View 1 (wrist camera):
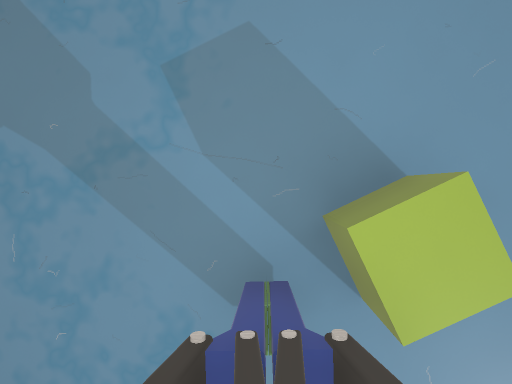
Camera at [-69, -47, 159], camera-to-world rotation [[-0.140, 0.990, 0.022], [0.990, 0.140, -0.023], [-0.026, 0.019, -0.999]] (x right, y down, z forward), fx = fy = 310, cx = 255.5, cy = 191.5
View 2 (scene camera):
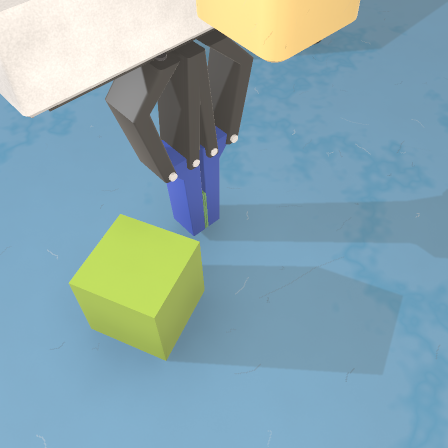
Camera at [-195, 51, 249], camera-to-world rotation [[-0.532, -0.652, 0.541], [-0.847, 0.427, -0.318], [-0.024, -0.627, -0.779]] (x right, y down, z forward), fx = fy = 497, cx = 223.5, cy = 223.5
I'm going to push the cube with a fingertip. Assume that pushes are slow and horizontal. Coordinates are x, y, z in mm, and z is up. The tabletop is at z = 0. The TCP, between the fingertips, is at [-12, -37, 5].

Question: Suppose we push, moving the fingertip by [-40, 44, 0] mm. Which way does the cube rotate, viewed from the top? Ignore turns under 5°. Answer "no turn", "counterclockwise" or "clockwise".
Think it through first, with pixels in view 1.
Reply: The push goes from [267, 301] to [366, 235].
In view 1, it goes mostly right.
The center of mass is at [405, 246]. Projected to the push's height, it's at [387, 239].
The push's line passes above the center of mass.
Pushing right, above the center of mass, turns it clockwise.
Answer: clockwise
